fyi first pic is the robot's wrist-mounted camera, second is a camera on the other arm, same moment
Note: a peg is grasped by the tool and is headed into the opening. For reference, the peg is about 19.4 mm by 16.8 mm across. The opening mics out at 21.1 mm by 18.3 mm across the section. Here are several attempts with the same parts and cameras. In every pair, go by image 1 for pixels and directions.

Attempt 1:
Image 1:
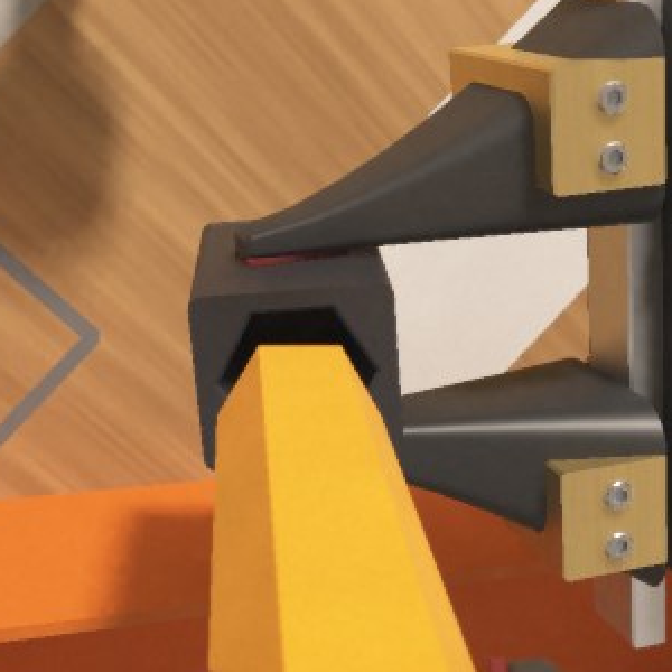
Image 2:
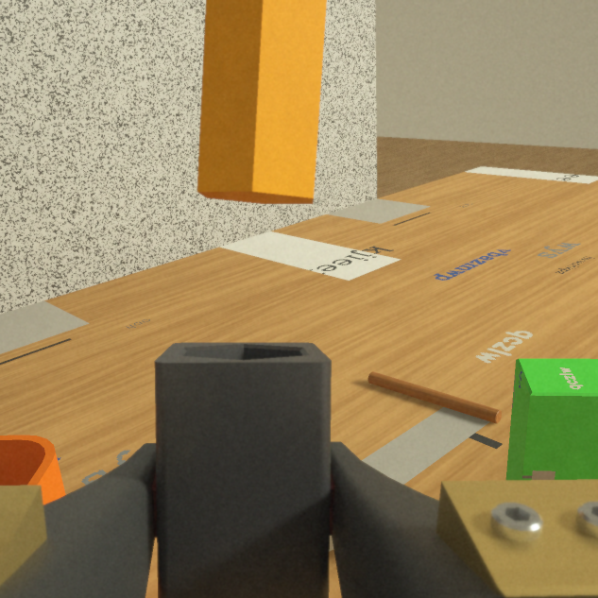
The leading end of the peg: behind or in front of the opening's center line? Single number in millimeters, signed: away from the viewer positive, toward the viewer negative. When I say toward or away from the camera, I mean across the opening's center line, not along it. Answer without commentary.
-2.1
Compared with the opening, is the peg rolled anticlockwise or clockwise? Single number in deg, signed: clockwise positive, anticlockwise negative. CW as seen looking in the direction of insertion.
+5
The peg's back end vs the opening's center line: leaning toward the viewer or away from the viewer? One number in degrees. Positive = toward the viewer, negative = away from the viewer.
+3
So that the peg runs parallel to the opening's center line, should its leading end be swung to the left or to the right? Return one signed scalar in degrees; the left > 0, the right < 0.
-1
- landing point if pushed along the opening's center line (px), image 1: [295, 363]

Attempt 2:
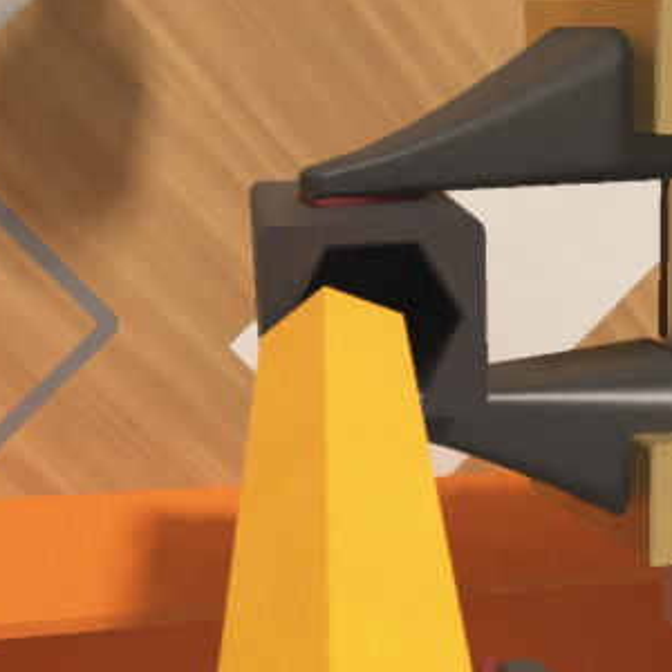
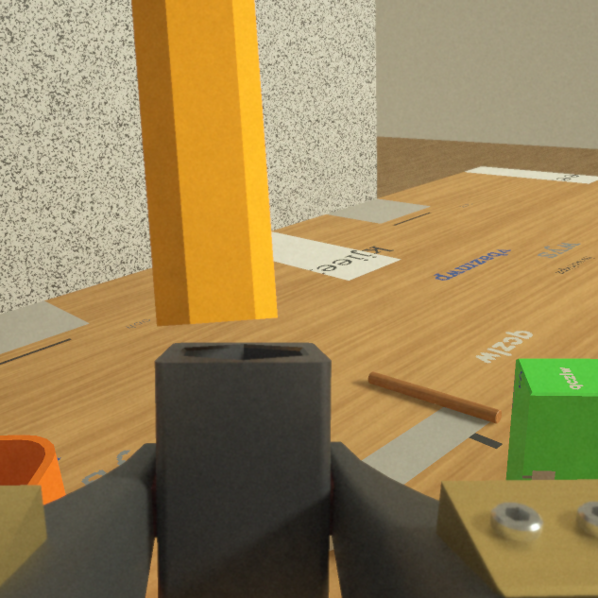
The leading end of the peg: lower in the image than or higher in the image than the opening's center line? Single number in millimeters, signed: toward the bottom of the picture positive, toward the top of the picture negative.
+4.2
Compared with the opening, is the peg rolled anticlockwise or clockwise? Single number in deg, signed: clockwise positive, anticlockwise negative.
+23
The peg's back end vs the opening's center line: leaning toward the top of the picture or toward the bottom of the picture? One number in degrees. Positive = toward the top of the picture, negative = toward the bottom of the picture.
-4
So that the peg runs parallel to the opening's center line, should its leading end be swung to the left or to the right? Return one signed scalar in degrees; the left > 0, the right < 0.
+3
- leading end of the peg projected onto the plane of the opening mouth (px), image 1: [336, 358]

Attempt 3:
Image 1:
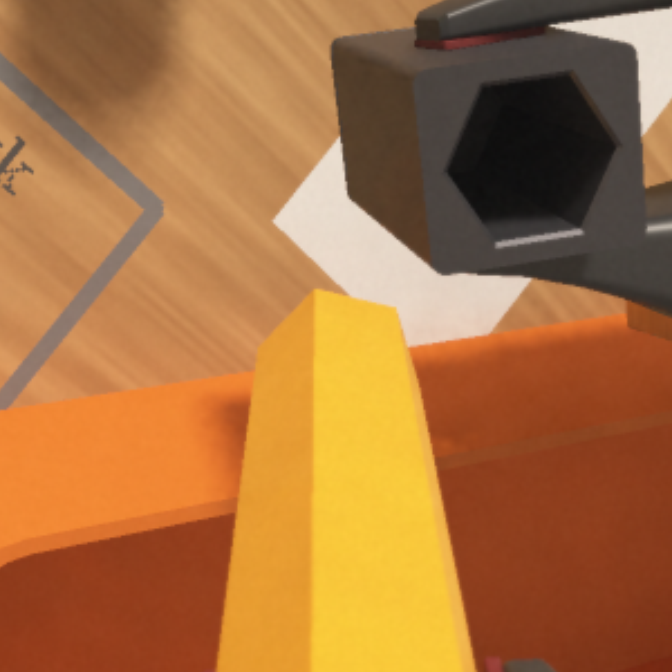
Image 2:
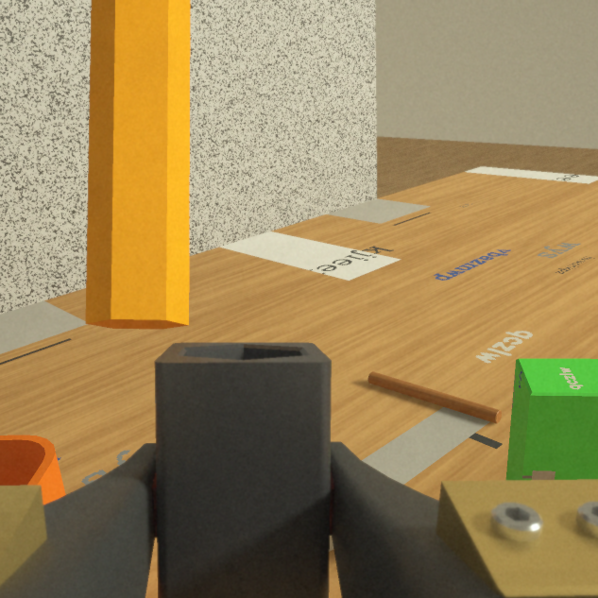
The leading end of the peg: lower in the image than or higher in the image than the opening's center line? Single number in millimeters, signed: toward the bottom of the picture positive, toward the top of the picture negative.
+22.9
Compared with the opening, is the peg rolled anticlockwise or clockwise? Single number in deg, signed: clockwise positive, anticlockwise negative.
+20
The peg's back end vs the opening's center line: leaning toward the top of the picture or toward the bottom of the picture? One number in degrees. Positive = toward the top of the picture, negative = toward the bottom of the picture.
-1
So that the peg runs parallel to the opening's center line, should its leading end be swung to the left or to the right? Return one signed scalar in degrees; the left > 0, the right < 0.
+10
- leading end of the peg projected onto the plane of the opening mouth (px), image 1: [335, 361]

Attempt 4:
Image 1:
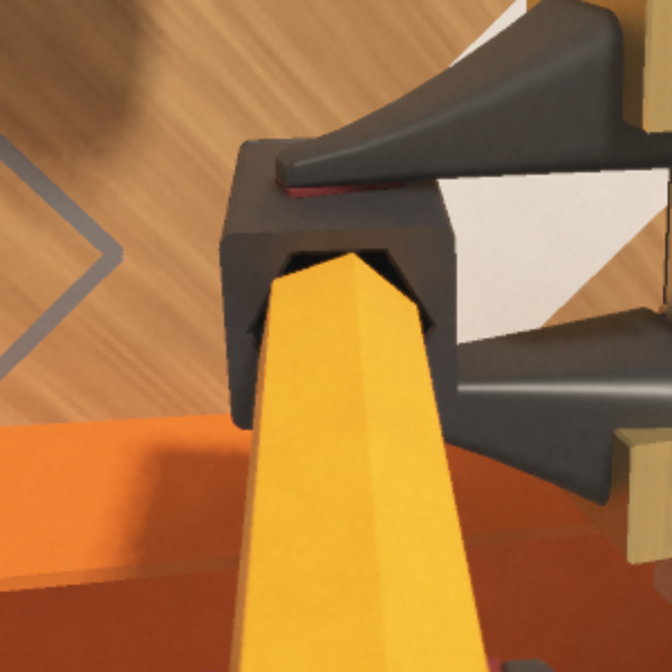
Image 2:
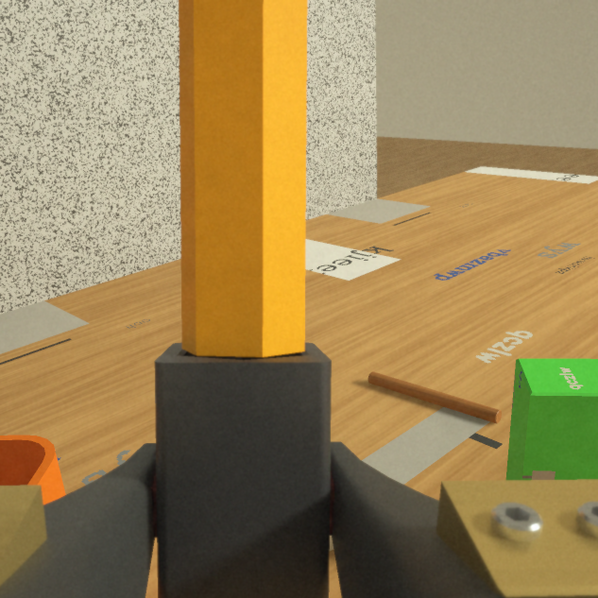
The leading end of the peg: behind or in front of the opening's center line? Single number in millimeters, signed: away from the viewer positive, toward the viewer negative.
+0.2
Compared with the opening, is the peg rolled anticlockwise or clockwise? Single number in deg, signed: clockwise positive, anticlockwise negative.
-17
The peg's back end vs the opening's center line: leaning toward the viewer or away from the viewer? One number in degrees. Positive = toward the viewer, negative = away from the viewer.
0
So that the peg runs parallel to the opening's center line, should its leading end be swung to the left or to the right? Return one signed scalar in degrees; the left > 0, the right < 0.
0
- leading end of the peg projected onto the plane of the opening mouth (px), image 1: [337, 332]
